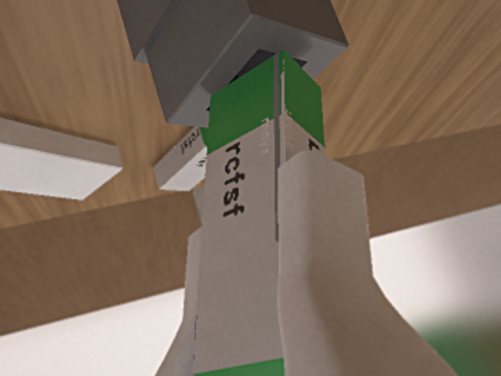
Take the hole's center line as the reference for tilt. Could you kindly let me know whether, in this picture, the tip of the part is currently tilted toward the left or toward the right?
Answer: The tip is tilted toward the right.
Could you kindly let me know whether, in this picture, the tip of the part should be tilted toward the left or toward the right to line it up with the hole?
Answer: The tip should be tilted toward the left.
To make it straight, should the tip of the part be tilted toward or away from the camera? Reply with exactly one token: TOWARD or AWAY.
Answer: TOWARD
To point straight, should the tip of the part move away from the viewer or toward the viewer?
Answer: toward
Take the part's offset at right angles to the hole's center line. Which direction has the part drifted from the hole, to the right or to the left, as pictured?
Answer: It has drifted to the right.
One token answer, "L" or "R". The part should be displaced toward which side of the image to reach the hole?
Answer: L
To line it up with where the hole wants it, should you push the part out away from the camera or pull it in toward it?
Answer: Push out
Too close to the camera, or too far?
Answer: Too close.
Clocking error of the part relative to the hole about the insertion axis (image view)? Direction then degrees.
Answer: CW 14.1 deg
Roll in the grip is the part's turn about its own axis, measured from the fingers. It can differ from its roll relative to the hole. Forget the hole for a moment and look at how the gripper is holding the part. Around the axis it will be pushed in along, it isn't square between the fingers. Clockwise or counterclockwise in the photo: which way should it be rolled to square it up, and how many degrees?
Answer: counterclockwise, 14.1 degrees
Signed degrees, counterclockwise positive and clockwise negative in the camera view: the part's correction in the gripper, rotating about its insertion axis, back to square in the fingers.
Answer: 14.1°
